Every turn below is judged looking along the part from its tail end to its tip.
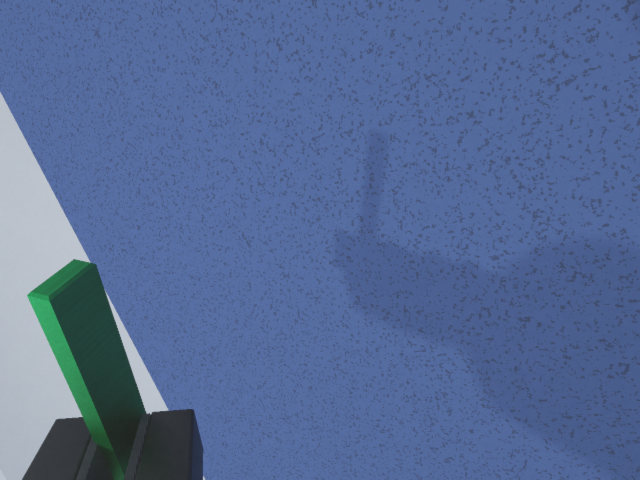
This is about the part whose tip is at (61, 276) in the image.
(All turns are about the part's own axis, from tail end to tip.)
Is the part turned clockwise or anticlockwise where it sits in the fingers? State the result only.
anticlockwise
